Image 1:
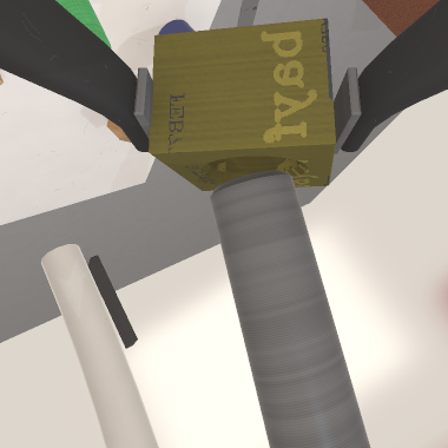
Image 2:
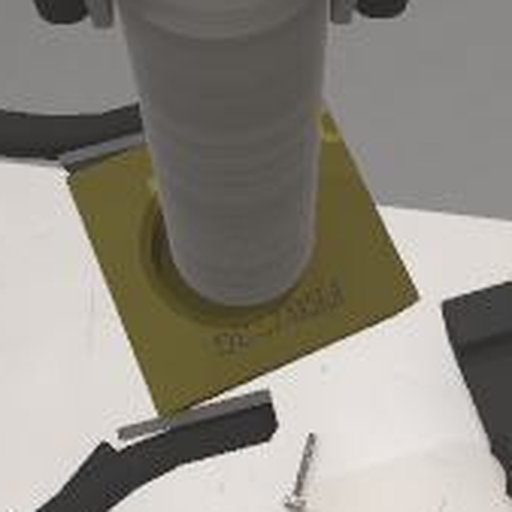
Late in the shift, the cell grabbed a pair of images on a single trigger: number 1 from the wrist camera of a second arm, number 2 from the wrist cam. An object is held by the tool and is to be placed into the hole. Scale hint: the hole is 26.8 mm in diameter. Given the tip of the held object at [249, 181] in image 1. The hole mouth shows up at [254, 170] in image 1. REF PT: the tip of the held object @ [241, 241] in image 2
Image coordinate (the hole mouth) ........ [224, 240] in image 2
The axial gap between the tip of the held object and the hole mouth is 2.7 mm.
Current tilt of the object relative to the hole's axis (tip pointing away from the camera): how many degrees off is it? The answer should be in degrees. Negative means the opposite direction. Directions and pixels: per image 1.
-2

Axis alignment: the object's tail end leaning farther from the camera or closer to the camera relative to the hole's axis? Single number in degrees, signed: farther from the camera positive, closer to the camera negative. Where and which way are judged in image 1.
2

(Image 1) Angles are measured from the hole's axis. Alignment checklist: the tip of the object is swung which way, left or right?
left

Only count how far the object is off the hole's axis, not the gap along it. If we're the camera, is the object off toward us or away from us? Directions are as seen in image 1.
away from us

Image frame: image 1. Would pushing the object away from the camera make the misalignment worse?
Yes
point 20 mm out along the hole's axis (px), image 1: [255, 240]
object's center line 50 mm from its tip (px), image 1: [296, 359]
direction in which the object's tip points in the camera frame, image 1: [-0.25, -0.94, 0.22]
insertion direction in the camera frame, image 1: [-0.01, -0.97, 0.25]
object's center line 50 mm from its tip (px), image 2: [230, 98]
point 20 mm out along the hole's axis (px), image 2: [224, 220]
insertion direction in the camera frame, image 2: [0.03, 0.33, 0.94]
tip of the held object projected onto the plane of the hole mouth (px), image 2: [241, 244]
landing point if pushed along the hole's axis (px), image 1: [249, 172]

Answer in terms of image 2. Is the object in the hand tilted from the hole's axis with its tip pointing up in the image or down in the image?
down

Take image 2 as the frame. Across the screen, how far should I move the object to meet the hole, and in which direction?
3.0 mm to the left

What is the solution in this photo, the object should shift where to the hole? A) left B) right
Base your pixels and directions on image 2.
A
